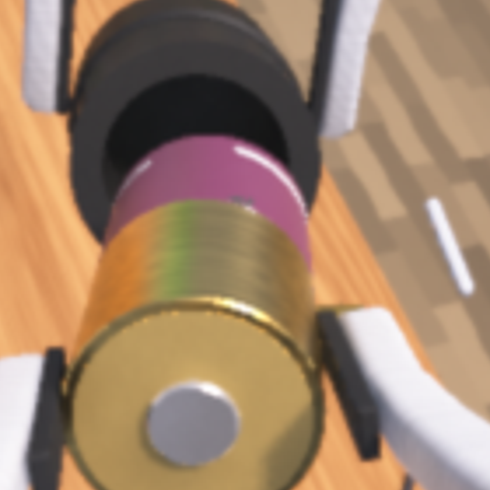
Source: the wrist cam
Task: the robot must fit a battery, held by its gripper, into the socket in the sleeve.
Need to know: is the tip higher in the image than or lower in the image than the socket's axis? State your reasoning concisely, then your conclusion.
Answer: Tip at [210, 227], socket at [196, 166]
Gap along the axis ≈ 22.1 mm
Pushed straight in, it lands at [201, 187]
Its miss has a component of 20.9 px down in the image
Scale that way ≈ 6.53 px/mm
Offset = 20.9 / 6.53 = 3.2 mm
So: lower

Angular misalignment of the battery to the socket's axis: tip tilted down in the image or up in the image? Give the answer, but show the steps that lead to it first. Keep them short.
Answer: Tip at [210, 227]
50 mm back along its center line: [193, 420]
If it were straight, that would be at [240, 368]
The difference has a component of 51.7 px down in the image
At about 9.6 px/mm, that's 51.7 / 9.6 = 5.4 mm
Its back end leans asin(5.4 / 50) = 6° that way, so its tip points up in the image
So: up

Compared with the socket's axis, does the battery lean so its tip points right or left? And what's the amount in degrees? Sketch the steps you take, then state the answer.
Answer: Tip at [210, 227]
50 mm back along its center line: [193, 420]
If it were straight, that would be at [240, 368]
The difference has a component of 47.2 px left
At about 10.34 px/mm, that's 47.2 / 10.34 = 4.6 mm
Its back end leans asin(4.6 / 50) = 5° that way, so its tip points right
So: right, 5°

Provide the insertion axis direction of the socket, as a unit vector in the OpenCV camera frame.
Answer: [-0.12, -0.26, 0.96]

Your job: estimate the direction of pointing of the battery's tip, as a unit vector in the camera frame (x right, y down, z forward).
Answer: [-0.03, -0.36, 0.93]

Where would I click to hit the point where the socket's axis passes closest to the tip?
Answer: [204, 204]
